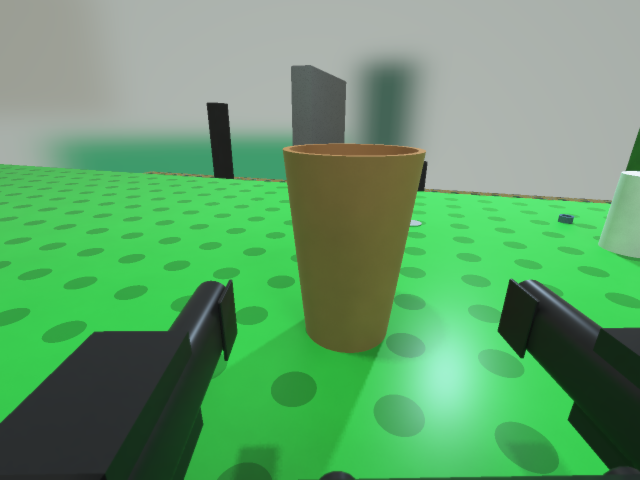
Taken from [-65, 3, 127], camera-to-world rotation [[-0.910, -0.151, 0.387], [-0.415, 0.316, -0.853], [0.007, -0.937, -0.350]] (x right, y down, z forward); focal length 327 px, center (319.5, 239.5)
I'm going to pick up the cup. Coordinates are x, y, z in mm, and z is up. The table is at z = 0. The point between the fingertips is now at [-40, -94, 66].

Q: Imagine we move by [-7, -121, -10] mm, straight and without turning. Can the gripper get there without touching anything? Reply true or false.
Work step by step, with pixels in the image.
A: Path of the gripper's tip: [370, 306] to [430, 232]
Height above the table: 66 mm to 56 mm
After 63 mm, a finger hits the cup at [319, 238].
Answer: false
